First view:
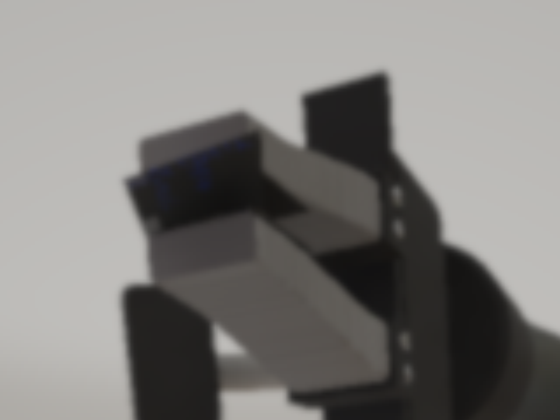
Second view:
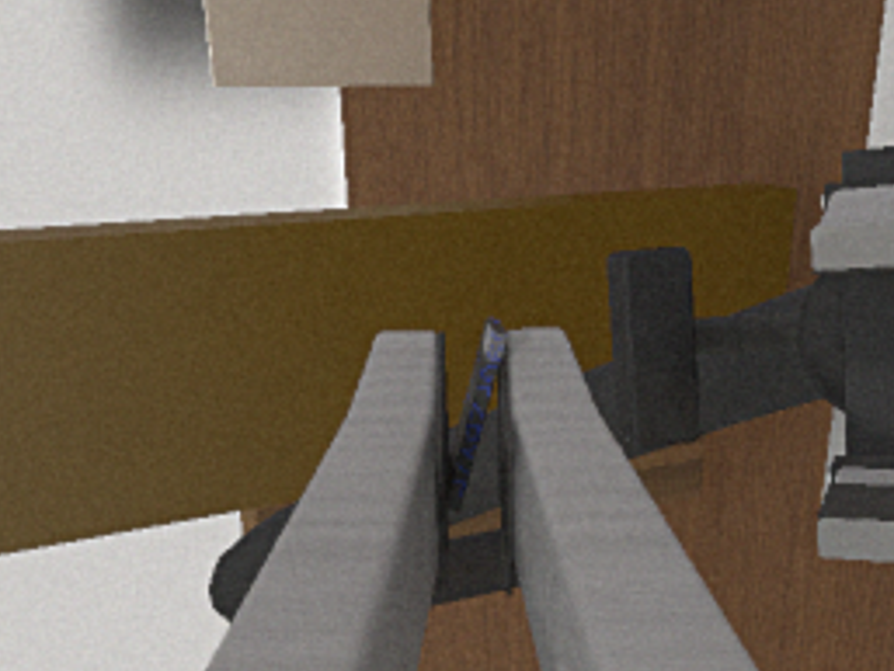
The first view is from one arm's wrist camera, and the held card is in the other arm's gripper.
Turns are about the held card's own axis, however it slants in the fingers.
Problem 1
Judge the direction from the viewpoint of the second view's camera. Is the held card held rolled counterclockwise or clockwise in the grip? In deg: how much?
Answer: Clockwise, 16 deg

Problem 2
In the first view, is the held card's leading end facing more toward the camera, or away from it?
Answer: Toward

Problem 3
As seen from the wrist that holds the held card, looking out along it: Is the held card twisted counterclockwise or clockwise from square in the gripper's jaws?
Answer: Clockwise
